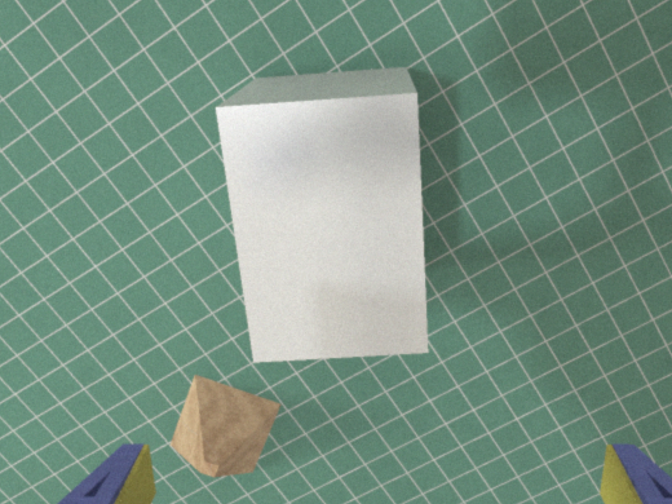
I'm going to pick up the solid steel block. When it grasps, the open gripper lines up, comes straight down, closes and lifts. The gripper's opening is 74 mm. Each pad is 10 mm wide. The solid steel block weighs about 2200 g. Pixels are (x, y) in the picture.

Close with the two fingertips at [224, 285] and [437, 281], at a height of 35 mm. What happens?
It swings in the fingers, since they grip too far from its center of mass.
